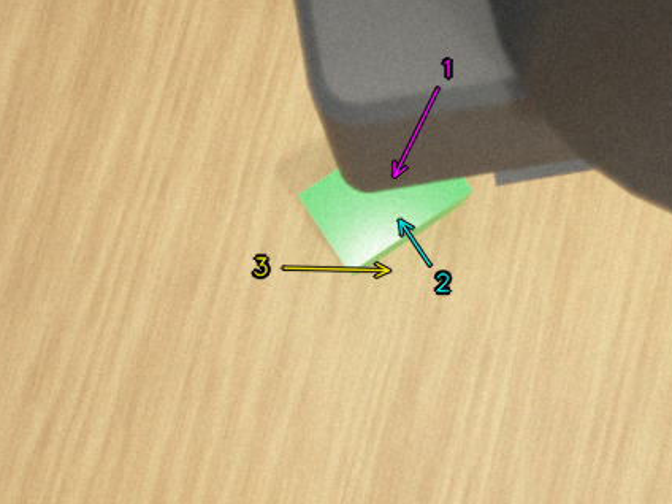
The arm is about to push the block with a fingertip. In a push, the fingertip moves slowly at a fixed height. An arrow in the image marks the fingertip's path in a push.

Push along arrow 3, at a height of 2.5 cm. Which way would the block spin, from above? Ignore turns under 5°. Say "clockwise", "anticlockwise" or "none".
anticlockwise
